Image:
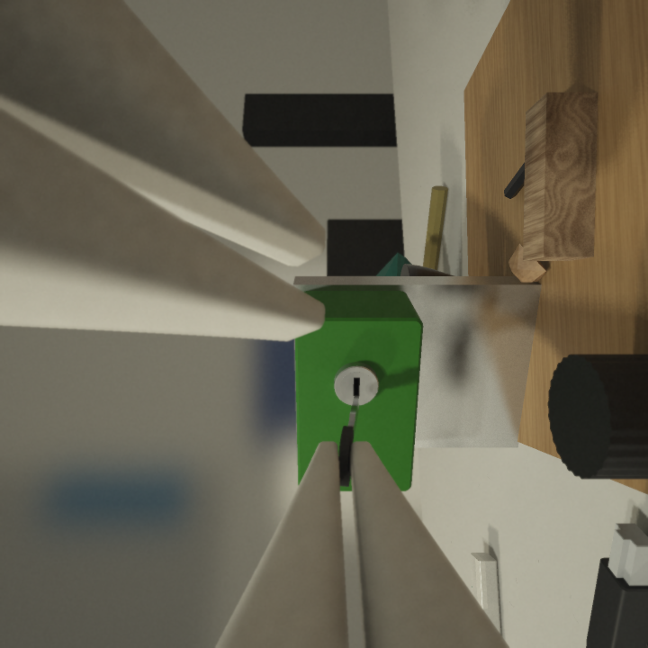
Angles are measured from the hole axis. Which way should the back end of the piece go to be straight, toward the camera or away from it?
Away from the camera, by 2°.
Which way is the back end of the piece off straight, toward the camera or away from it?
Toward the camera, by 2°.
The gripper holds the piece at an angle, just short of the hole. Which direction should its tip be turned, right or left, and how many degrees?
Left, 9 degrees
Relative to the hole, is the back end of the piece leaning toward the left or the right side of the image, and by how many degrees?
Toward the left side, 9 degrees
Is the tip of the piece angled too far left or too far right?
Too far right
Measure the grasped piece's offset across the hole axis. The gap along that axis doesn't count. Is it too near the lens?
No
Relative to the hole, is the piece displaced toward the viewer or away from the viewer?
Away from the viewer
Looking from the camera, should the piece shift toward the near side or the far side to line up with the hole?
Near side
